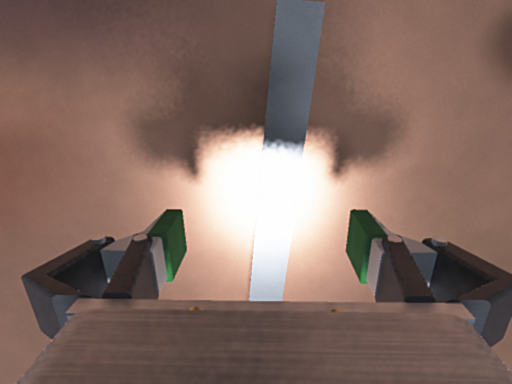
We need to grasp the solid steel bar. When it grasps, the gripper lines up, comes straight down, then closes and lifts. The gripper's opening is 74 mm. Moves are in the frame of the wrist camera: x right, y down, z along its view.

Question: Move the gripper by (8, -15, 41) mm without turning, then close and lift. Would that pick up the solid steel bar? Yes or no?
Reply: Yes

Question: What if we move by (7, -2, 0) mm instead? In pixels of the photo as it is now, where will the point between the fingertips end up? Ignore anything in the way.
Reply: (281, 227)

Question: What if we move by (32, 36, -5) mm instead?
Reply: (338, 315)

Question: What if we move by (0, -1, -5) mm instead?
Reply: (266, 230)

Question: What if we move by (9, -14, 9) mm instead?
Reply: (283, 199)
